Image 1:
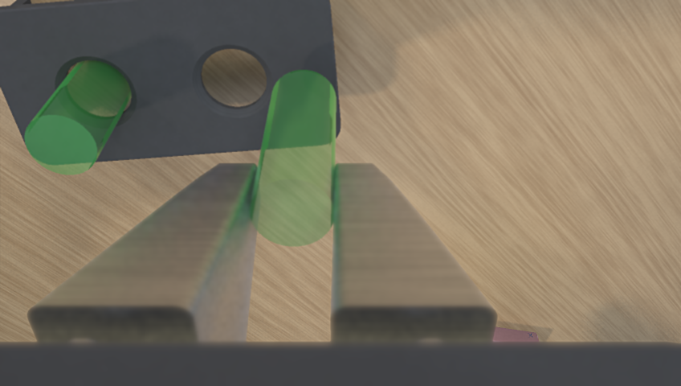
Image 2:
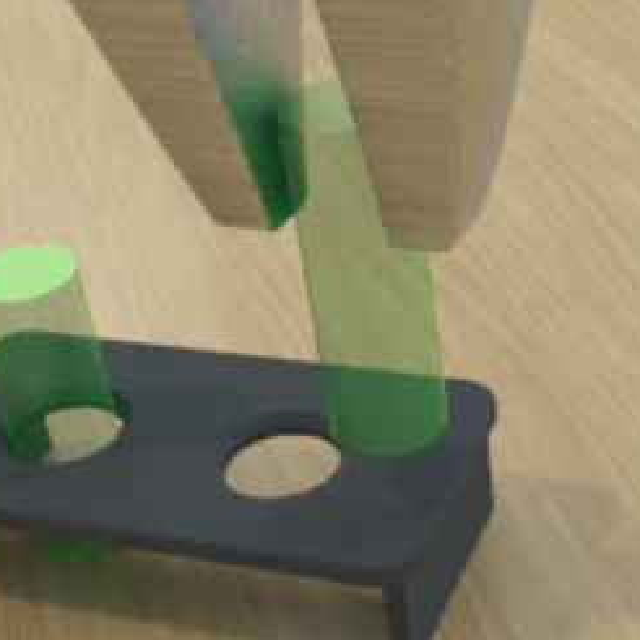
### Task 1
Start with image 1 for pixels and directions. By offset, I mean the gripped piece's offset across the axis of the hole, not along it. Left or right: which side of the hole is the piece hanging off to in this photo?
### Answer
right
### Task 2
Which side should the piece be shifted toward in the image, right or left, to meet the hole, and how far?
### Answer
Left, 16.5 mm
